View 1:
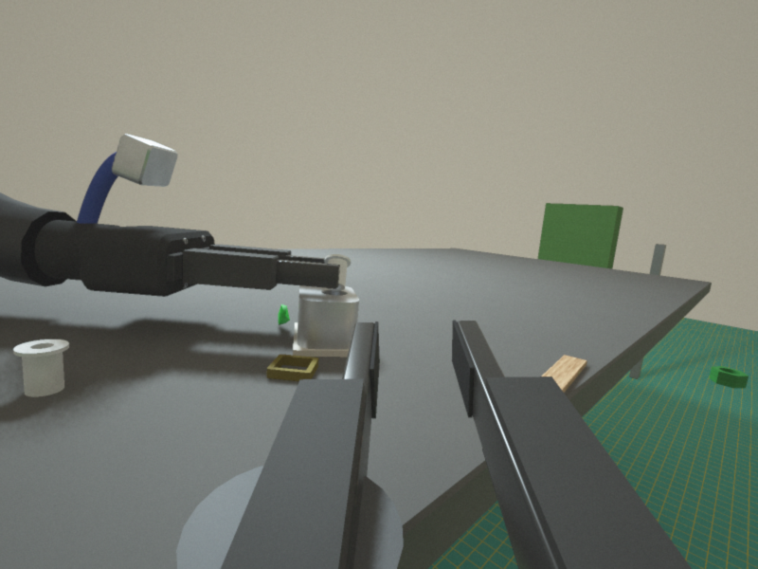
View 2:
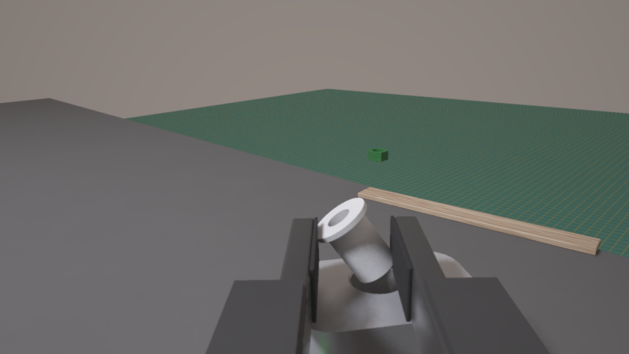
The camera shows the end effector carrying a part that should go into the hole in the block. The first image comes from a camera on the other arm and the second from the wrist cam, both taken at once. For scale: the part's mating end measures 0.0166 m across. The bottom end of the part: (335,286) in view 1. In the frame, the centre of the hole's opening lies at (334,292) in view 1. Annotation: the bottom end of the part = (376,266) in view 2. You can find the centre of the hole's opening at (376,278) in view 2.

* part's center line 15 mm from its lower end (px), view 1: (336,270)
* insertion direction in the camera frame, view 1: [-0.08, 0.98, 0.17]
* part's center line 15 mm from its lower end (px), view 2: (353,237)
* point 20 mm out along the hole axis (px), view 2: (377,230)
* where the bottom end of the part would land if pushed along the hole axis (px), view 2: (376,277)
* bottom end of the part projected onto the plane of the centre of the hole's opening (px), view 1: (334,292)
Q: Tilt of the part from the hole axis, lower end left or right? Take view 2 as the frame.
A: right
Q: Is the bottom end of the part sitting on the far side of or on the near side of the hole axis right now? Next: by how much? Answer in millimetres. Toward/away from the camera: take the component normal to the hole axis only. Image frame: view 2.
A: 0.2 mm to the far side
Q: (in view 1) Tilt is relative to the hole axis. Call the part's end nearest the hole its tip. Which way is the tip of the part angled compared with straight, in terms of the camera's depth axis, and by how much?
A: Toward the camera, 34°
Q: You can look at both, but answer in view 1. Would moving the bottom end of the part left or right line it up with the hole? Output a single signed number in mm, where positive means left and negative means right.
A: 0.2
